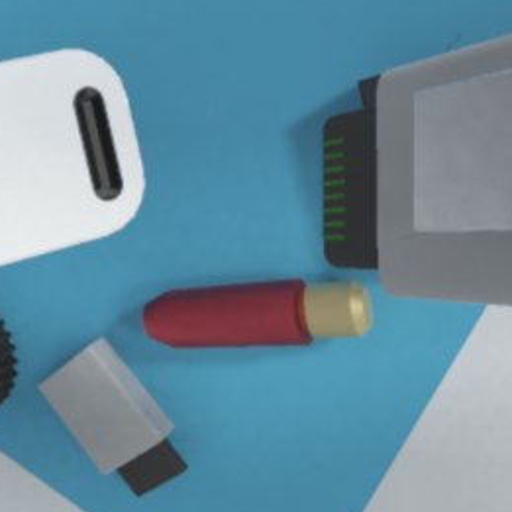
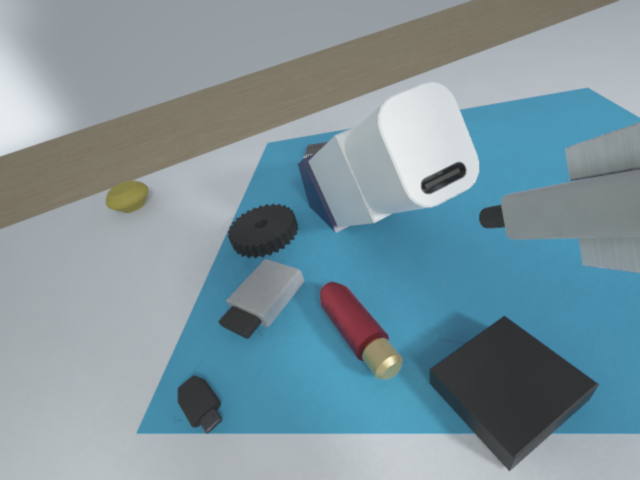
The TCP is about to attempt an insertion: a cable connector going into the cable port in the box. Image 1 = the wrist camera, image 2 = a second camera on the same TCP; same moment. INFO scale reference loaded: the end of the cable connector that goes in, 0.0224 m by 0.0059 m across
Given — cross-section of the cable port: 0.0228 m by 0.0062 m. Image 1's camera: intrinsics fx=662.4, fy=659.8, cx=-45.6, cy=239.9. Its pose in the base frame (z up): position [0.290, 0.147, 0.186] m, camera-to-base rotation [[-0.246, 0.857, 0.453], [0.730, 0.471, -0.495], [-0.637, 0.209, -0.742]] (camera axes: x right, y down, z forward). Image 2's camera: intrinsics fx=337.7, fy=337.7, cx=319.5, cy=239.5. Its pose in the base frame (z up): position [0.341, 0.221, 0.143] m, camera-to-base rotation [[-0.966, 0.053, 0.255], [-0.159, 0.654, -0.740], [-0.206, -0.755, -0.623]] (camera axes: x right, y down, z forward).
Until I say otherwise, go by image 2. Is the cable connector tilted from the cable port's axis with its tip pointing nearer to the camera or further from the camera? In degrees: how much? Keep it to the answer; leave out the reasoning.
1° nearer

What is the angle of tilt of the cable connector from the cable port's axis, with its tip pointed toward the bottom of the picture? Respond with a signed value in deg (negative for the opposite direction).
+1

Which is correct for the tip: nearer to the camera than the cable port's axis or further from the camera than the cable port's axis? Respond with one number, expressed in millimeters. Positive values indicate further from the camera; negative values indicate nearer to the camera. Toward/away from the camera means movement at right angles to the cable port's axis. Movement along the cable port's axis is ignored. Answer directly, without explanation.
-12.3

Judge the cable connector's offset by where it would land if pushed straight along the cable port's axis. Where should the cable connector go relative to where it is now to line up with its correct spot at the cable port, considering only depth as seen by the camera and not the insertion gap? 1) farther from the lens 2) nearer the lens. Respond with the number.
1

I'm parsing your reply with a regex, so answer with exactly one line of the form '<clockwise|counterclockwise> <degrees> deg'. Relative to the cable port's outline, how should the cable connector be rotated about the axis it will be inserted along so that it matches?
counterclockwise 14 deg

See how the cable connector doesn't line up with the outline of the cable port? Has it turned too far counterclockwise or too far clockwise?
clockwise
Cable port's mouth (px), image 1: (98, 144)
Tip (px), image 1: (338, 191)
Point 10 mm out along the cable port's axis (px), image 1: (123, 136)
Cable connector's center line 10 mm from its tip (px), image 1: (400, 185)
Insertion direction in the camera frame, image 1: [-0.27, 0.00, 0.96]
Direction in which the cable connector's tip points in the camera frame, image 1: [-0.25, 0.01, 0.97]
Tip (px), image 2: (510, 212)
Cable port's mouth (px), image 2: (443, 177)
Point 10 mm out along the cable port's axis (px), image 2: (460, 173)
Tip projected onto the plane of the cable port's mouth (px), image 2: (424, 221)
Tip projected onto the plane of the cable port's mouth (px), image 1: (167, 206)

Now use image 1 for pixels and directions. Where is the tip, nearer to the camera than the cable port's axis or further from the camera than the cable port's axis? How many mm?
13.3 mm further

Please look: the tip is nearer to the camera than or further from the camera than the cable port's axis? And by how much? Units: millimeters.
13.3 mm further
